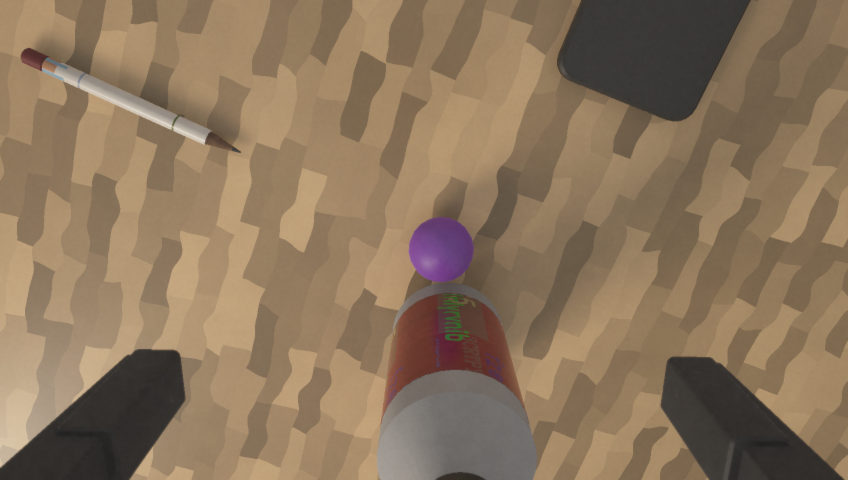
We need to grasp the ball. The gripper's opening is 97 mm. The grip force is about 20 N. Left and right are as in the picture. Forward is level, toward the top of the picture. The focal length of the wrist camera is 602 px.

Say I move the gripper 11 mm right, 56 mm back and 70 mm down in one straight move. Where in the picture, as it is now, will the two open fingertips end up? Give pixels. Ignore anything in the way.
(313, 417) and (597, 421)

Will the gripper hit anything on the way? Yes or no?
No

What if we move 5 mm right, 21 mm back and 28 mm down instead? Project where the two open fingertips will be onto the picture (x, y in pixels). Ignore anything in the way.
(255, 394) and (632, 399)

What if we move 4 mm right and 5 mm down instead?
(210, 365) and (672, 371)

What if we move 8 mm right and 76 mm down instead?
(300, 256) and (600, 260)

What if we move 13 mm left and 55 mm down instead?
(212, 278) and (546, 282)

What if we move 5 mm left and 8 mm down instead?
(175, 356) and (624, 362)
